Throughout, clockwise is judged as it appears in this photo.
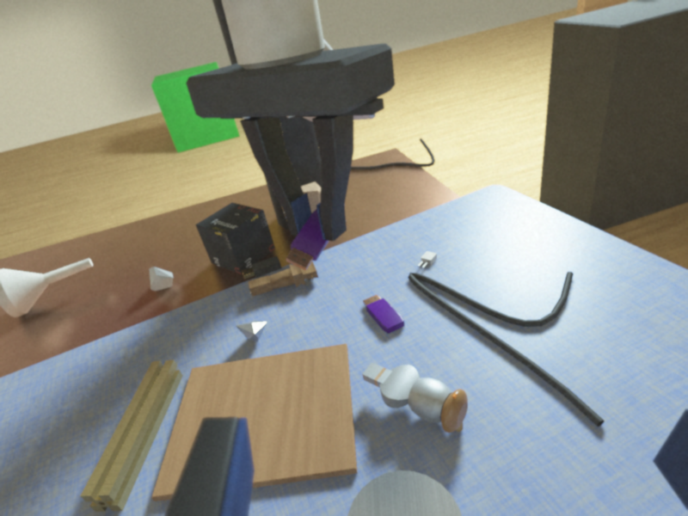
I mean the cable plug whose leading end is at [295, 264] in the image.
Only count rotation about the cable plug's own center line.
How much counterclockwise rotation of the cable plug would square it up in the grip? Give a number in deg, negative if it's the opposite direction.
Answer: 27.4
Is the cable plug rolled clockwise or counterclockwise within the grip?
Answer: clockwise
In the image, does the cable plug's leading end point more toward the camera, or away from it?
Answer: toward
